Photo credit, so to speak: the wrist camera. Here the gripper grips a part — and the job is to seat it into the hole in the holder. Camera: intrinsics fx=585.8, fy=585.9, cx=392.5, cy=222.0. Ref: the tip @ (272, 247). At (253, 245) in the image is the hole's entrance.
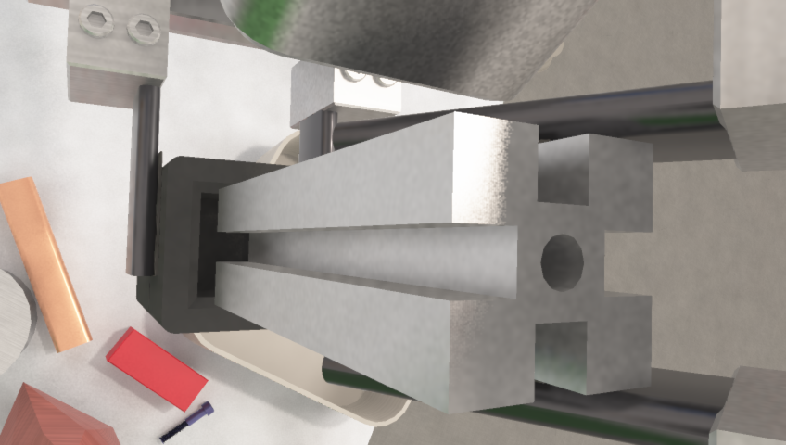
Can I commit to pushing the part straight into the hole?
Yes. It's lined up and straight, so push it straight in.
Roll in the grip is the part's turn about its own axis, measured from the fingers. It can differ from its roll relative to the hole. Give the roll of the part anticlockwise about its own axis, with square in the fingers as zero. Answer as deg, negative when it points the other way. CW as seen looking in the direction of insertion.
1.1
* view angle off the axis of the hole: 15.1 deg
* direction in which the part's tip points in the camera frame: [-0.48, 0.02, 0.88]
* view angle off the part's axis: 17.2 deg
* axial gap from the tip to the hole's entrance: 12.8 mm
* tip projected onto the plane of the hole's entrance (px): (254, 246)
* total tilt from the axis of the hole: 0.3 deg
